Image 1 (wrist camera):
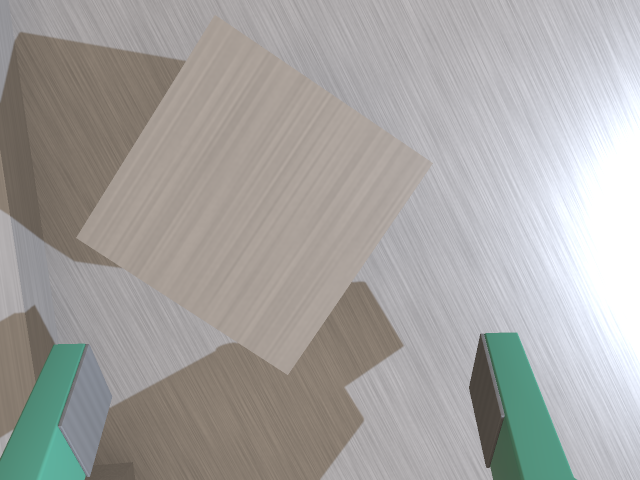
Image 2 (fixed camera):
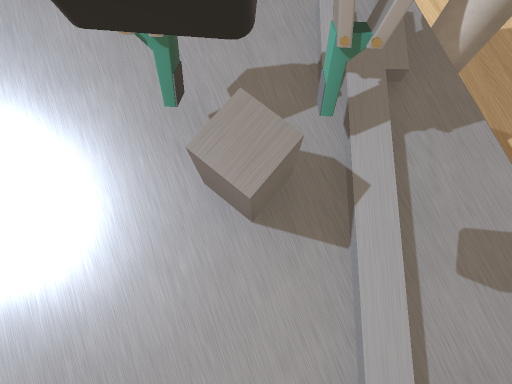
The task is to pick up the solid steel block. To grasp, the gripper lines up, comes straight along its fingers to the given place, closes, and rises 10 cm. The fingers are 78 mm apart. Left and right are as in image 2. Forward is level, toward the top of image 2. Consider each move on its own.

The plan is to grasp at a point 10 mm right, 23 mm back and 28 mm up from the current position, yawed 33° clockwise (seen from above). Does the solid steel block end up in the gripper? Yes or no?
Yes

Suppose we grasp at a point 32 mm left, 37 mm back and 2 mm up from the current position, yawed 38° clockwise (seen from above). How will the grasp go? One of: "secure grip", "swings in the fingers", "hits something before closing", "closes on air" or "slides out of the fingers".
hits something before closing

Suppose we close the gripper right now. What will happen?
The fingers miss it, and close on air.
